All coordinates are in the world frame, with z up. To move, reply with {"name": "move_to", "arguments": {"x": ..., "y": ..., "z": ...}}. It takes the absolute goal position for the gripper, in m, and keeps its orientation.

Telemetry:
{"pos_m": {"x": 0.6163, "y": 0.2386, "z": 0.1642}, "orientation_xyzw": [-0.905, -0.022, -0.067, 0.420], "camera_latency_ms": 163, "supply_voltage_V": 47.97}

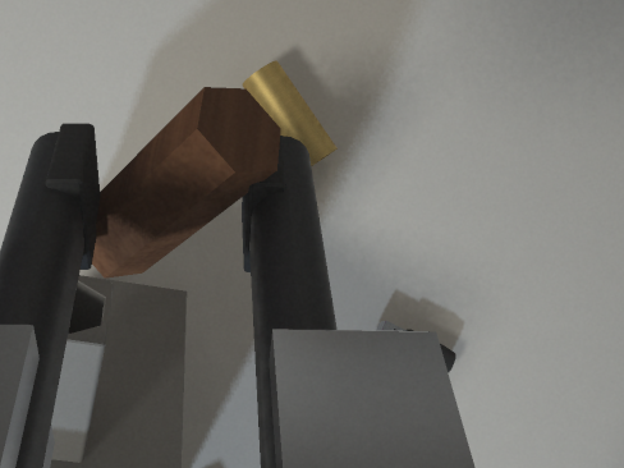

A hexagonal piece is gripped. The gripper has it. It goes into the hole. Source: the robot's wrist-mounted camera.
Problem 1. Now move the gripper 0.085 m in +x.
{"name": "move_to", "arguments": {"x": 0.7013, "y": 0.2386, "z": 0.1642}}
